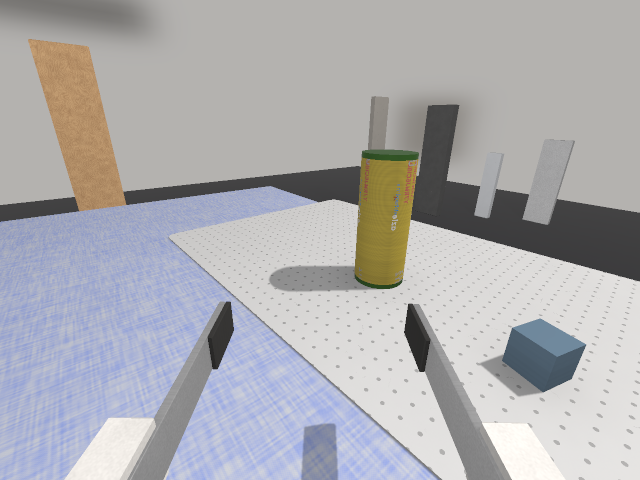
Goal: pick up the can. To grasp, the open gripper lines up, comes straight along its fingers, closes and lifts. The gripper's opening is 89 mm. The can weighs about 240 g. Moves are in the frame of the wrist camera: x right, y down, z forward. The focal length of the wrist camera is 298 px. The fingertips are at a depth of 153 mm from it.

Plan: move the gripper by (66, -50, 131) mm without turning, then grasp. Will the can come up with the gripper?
No.
